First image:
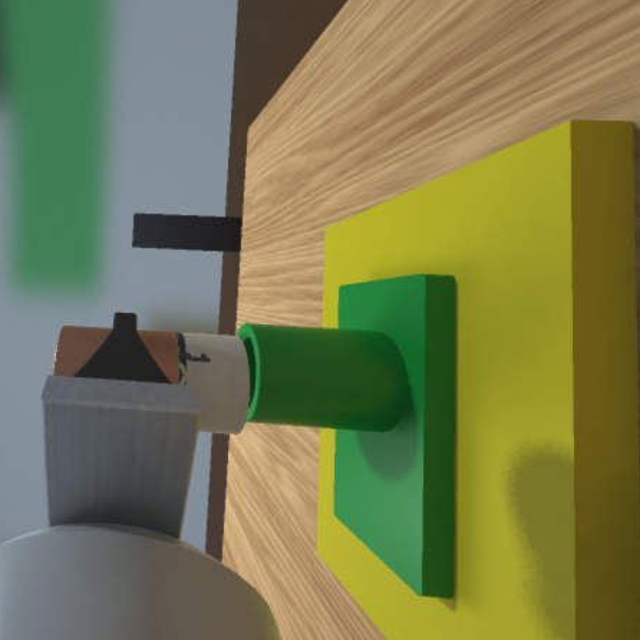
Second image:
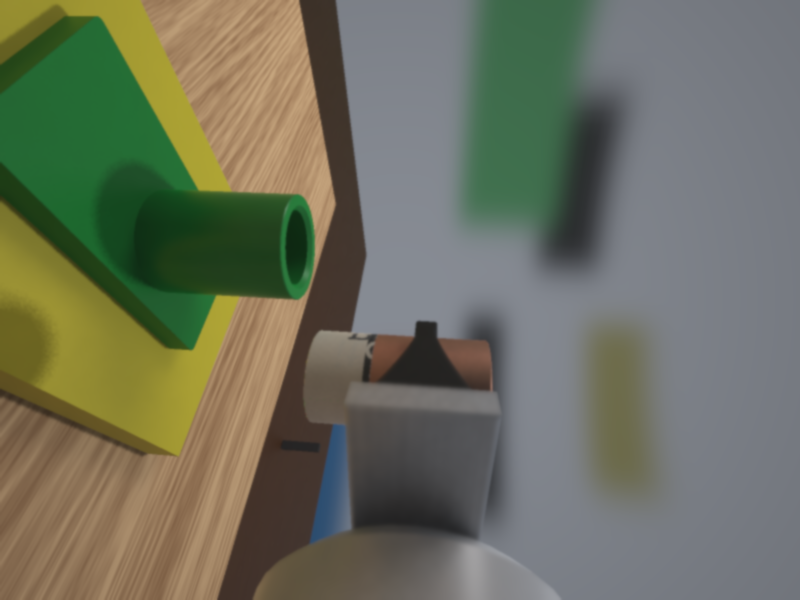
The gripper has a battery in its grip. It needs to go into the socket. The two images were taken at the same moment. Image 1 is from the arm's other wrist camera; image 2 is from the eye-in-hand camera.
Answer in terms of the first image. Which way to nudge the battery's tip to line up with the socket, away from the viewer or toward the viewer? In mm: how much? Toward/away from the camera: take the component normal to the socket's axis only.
59.2 mm away
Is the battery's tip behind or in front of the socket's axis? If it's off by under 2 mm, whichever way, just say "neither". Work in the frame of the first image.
In front
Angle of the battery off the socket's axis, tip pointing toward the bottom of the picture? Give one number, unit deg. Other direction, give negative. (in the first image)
0.0
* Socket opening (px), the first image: (243, 371)
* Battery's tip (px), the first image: (236, 384)
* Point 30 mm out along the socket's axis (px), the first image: (181, 367)
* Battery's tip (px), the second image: (317, 375)
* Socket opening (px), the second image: (300, 247)
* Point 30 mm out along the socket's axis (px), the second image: (366, 250)
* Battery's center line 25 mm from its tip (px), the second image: (384, 380)
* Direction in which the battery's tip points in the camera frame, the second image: [-1.00, -0.05, 0.07]
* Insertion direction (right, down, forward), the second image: [-1.00, -0.05, 0.07]
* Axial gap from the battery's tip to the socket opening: 19.5 mm
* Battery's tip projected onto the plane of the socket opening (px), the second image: (265, 371)
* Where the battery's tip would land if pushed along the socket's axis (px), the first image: (294, 388)
